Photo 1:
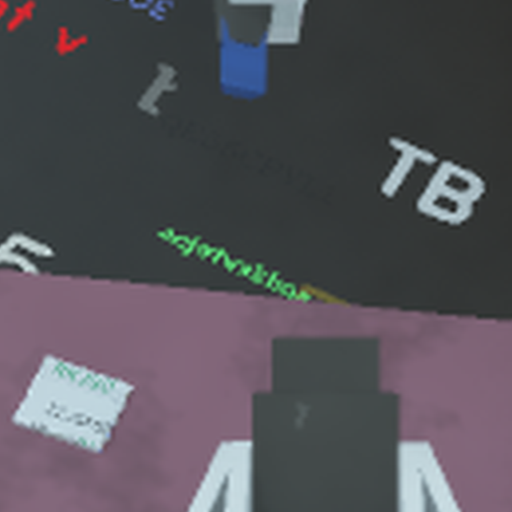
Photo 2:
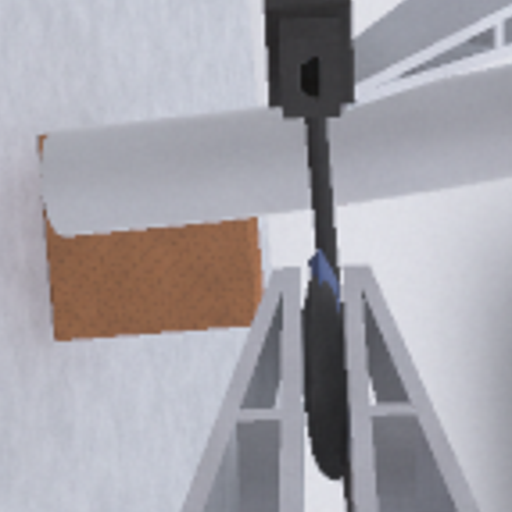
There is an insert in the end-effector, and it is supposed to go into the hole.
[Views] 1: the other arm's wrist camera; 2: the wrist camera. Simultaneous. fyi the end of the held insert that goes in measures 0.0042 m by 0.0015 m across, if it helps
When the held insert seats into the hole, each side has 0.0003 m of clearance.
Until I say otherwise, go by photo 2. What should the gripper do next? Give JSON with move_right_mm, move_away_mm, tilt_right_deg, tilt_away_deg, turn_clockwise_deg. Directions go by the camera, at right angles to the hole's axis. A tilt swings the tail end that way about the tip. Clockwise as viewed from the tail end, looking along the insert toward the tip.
{"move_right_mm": -0.6, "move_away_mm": -7.9, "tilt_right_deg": 0, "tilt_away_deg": 0, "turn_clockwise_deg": 23}
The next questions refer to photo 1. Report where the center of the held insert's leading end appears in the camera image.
(240, 92)
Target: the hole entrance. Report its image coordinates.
(326, 353)
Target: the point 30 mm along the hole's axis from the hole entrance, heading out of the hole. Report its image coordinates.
(329, 57)
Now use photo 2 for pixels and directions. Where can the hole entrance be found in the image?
(310, 78)
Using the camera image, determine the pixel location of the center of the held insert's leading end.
(322, 268)
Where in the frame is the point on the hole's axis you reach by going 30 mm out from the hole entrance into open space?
(313, 214)
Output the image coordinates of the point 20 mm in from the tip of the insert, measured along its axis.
(325, 383)
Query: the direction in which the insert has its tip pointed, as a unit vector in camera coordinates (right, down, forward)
[-0.08, -0.40, 0.92]
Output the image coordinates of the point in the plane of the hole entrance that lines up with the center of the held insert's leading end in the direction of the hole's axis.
(318, 147)
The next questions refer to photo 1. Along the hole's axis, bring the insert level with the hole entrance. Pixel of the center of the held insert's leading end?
(232, 350)
